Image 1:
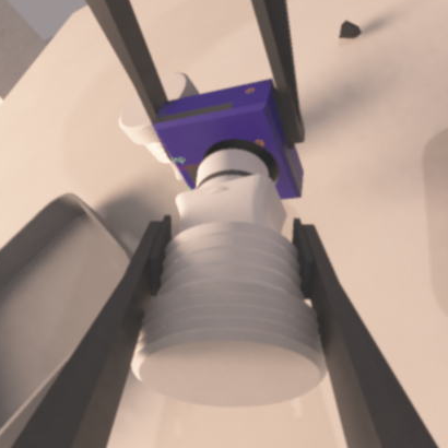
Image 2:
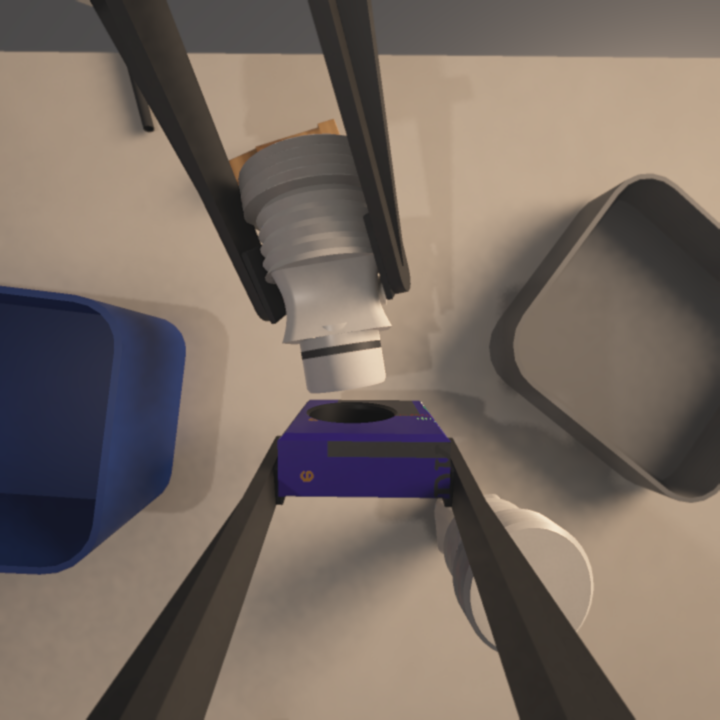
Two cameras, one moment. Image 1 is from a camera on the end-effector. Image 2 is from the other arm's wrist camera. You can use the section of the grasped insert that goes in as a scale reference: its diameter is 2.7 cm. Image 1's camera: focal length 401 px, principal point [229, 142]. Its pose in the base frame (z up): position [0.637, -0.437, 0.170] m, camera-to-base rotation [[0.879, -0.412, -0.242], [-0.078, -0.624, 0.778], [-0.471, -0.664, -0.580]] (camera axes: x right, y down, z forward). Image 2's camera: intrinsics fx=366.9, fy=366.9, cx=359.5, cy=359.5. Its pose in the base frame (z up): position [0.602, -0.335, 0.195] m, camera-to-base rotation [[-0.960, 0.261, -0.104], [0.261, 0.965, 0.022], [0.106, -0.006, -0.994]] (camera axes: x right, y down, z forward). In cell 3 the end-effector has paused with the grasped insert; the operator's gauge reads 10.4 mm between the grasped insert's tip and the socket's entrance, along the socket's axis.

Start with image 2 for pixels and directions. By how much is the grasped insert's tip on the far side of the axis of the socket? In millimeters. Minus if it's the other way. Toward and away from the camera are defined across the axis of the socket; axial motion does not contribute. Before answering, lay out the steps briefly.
Image 2: leading end at [347, 386], socket at [352, 411]
Image 1: leading end at [233, 173], socket at [240, 169]
Let g be the gap along the axis, d the offset away from image 2's camera, and s the offset to the right in image 2
s ≈ -1.8 mm
In image 2 it looks 8.4 mm out along the axis: 0.97 g + 0.23 d = 8.4
In image 1 it looks -2.3 mm across the axis (right is positive): 0.53 d - 0.85 s = -2.3
Solving: g = 10.4 mm, d = -7.2 mm
Final answer: -7.2

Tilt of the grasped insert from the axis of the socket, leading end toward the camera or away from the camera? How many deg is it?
toward, 5°

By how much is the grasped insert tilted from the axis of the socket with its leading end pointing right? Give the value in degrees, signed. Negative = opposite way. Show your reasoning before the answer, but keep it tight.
Leading end at [347, 386]
50 mm back along its center line: [323, 239]
If it were straight, that would be at [347, 234]
The difference has a component of 23.9 px left
At about 3.02 px/mm, that's 23.9 / 3.02 = 7.9 mm
Its rear end leans asin(7.9 / 50) = 9° that way, so its leading end points right
Final answer: 9
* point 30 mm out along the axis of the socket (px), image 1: [225, 226]
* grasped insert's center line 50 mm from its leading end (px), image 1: [230, 296]
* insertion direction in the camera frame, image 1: [0.20, -0.64, 0.74]
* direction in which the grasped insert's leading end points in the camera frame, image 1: [0.02, -0.66, 0.75]
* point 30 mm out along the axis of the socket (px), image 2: [352, 328]
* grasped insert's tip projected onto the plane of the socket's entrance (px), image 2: [346, 416]
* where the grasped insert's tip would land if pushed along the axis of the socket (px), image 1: [237, 155]
